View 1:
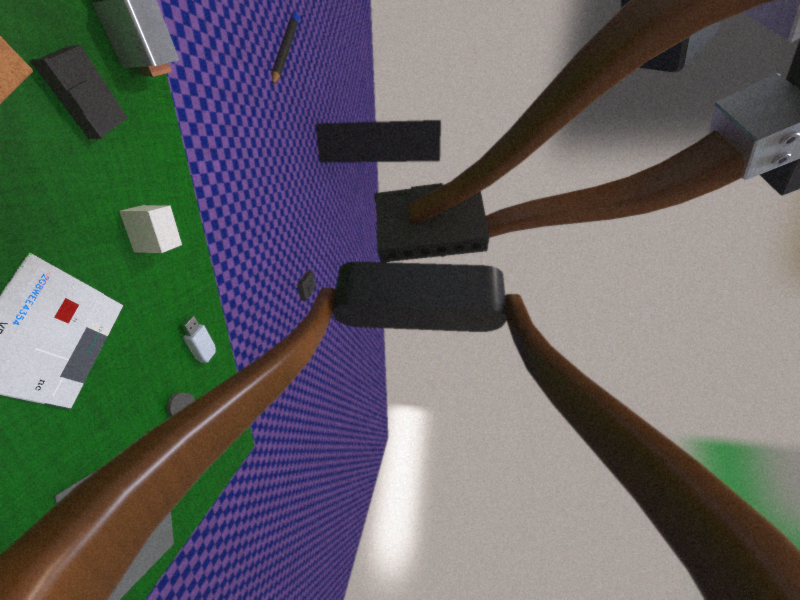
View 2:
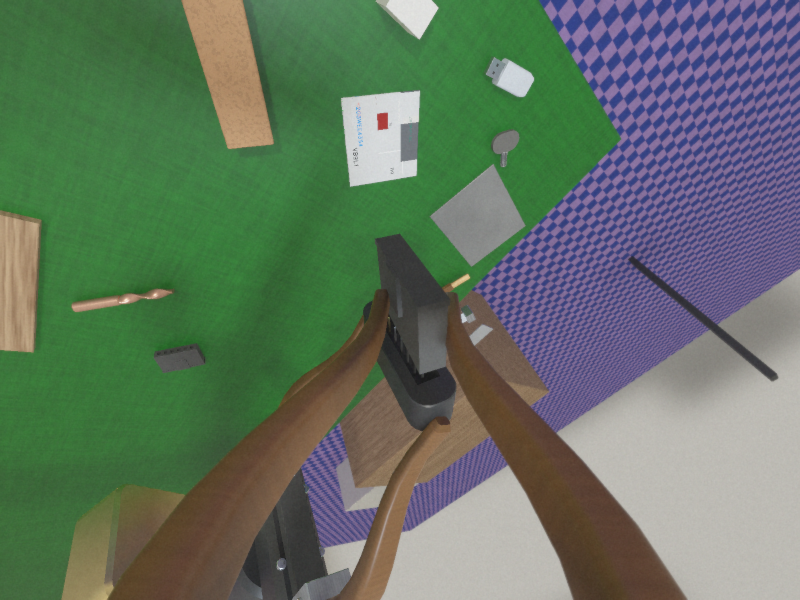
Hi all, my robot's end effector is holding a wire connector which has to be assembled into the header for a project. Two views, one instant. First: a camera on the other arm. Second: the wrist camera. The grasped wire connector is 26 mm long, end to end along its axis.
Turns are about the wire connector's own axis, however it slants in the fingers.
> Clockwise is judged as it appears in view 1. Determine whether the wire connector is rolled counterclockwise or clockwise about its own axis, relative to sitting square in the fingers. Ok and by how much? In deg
Clockwise, 22°
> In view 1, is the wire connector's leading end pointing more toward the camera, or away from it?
Toward
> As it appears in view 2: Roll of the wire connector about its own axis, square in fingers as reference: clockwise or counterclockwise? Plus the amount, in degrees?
Counterclockwise, 22°
